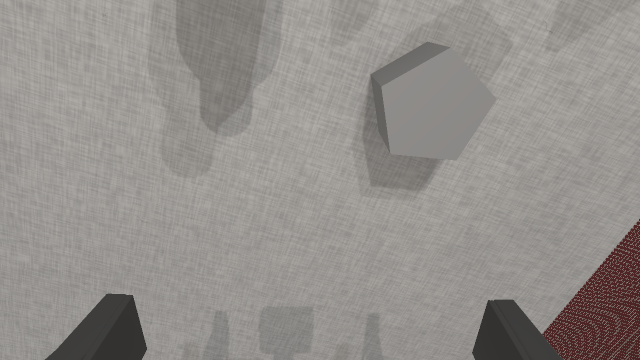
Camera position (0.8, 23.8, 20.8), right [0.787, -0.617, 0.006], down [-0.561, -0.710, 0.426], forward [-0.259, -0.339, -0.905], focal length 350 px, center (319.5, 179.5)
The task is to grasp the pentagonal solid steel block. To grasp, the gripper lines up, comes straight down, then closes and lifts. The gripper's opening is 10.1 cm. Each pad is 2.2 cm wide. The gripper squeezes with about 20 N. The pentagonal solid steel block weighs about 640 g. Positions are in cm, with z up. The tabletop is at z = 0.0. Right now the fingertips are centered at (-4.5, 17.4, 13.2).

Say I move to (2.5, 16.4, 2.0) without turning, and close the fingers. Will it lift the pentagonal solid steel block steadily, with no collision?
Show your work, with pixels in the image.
Open fingertips: (333, 110) and (517, 115)
Their height above the table: 2.0 cm
Way in: clear.
The fingers overlap it by 1.8 cm from their tips.
Width at the pads: 5.4 cm
Once gripped, the pads press on it about 20° from head-on.
Weight: about 640 g
Center of mass: (424, 102), 0.5 cm horizontally from the middle of where it's gripped
The pads can hold that.
Answer: Yes.
